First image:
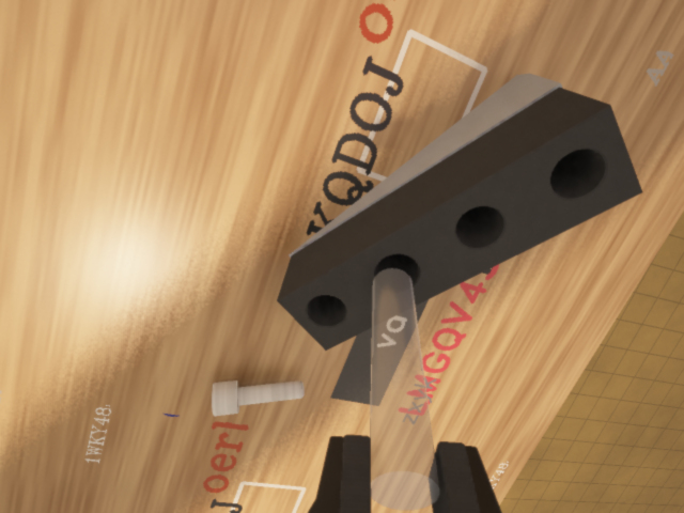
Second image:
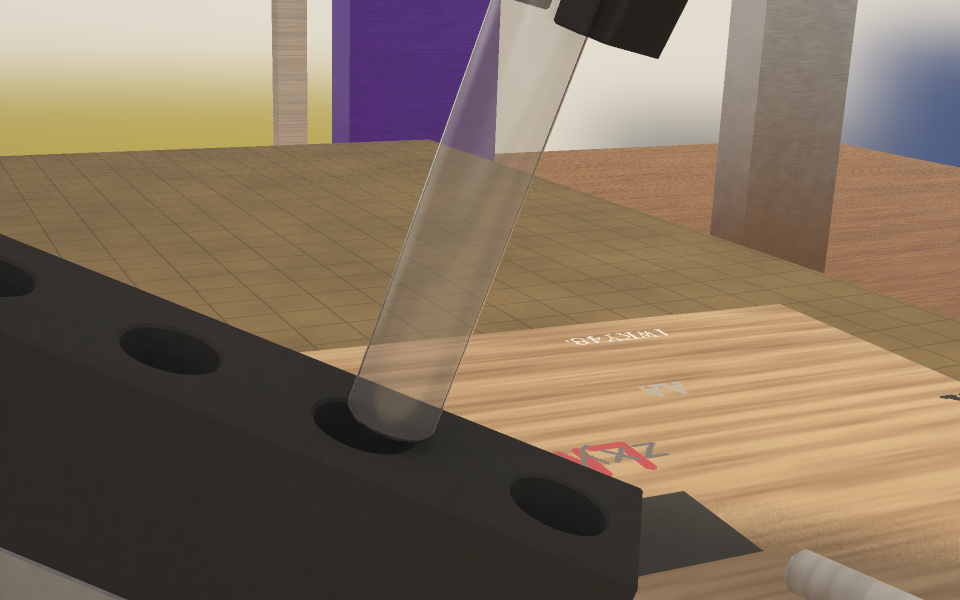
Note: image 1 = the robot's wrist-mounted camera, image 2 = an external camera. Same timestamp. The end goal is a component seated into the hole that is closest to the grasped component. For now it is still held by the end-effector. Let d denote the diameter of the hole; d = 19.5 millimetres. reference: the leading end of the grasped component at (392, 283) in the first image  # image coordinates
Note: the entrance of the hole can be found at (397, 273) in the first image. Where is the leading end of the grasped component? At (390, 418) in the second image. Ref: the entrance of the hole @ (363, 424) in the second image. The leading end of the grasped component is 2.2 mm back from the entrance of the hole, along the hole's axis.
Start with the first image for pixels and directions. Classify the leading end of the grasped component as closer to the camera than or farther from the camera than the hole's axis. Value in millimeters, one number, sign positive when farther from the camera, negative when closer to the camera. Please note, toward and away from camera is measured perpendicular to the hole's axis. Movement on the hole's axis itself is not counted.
3.9
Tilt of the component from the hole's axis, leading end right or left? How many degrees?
right, 1 deg
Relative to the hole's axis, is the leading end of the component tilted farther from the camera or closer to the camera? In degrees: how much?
farther, 1 deg
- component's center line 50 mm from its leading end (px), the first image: (396, 367)
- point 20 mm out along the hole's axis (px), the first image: (400, 300)
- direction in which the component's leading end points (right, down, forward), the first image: [0.08, -0.51, 0.86]
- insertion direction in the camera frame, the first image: [0.06, -0.52, 0.85]
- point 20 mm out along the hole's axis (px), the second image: (395, 332)
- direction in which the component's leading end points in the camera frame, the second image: [-0.34, 0.88, 0.33]
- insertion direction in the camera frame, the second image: [-0.33, 0.89, 0.31]
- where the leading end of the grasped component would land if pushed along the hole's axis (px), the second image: (386, 428)
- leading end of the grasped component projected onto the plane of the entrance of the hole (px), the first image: (392, 281)
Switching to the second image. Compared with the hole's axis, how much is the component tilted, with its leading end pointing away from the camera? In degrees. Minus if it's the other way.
1
